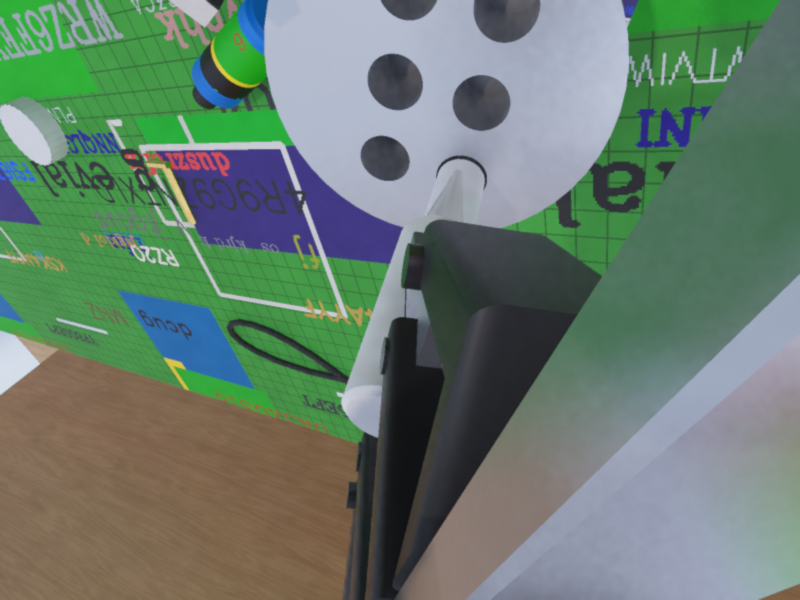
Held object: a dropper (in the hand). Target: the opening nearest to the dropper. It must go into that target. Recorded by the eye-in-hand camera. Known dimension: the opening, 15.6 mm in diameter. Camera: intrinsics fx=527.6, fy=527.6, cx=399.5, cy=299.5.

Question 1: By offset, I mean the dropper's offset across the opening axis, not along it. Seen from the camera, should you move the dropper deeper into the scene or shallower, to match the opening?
Deeper
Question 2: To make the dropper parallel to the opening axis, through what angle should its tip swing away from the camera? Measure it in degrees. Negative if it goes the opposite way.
3
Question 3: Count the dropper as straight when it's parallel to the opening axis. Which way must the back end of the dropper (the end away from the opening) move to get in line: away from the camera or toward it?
Toward it
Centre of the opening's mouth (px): (481, 103)
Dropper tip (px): (458, 173)
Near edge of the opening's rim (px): (488, 75)
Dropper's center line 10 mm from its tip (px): (450, 202)
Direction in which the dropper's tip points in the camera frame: [0.23, -0.73, 0.64]
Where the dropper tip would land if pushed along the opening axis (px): (481, 89)
